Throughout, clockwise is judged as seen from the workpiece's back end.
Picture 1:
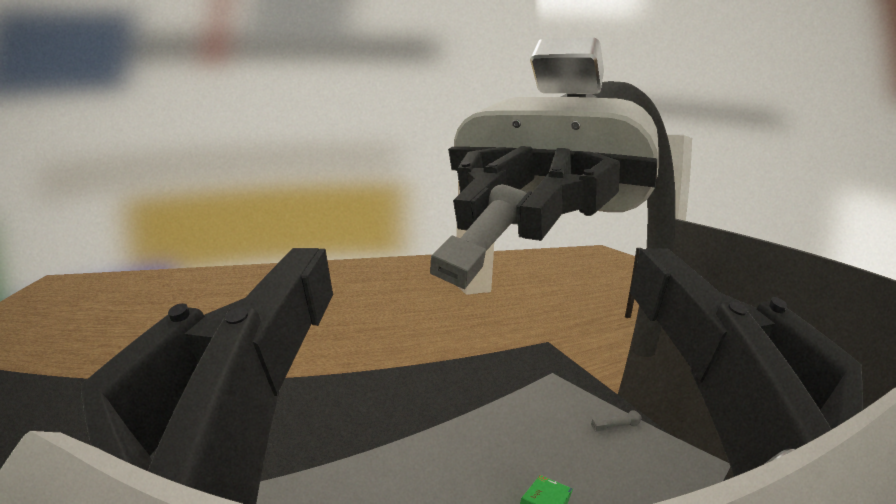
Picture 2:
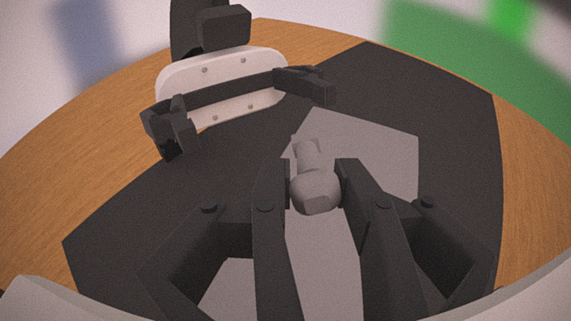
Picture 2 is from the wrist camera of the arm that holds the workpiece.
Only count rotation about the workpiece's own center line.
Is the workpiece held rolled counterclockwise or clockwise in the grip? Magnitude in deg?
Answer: 16° counterclockwise
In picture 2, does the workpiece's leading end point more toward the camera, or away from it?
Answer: Away
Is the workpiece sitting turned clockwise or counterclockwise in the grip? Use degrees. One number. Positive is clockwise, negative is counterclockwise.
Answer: -16
